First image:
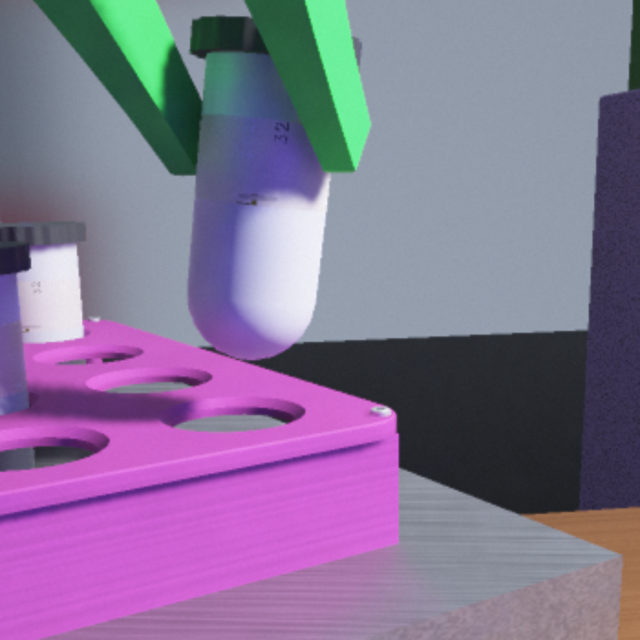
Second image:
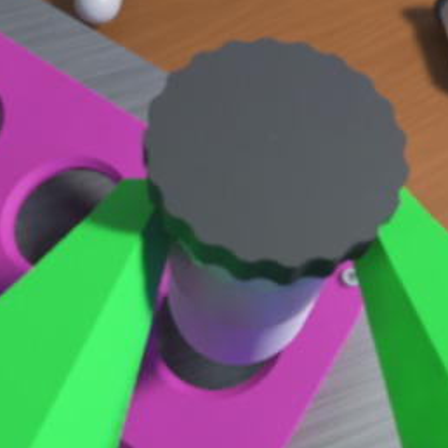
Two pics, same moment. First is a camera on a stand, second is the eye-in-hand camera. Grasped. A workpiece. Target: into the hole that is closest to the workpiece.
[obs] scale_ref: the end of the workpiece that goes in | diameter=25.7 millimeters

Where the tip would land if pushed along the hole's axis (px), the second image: [235, 326]
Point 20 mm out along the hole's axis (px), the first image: [228, 317]

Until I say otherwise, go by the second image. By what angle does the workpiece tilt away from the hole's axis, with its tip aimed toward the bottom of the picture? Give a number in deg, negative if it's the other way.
+3.5

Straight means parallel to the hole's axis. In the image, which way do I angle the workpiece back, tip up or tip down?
Tip up
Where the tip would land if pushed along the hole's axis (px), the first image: [247, 416]
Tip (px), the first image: [245, 357]
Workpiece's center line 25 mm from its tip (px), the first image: [257, 232]
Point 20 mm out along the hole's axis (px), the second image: [209, 292]
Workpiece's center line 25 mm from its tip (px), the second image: [246, 260]
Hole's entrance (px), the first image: [232, 413]

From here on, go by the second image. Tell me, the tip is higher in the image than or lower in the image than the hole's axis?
Lower

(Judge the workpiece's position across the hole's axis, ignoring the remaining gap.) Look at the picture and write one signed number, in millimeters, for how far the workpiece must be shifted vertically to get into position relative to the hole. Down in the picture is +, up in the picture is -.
-1 mm

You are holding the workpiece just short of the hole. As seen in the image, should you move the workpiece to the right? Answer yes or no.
No
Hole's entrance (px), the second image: [215, 320]
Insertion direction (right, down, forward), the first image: [0.02, 0.97, 0.25]
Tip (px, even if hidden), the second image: [233, 310]

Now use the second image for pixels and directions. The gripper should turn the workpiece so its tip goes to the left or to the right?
So the tip goes to the right.

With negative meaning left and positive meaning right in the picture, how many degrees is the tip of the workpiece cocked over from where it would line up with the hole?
-6.8°

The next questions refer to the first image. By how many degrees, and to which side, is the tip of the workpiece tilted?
7.7° to the left

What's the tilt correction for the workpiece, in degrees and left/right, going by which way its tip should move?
7.7° right
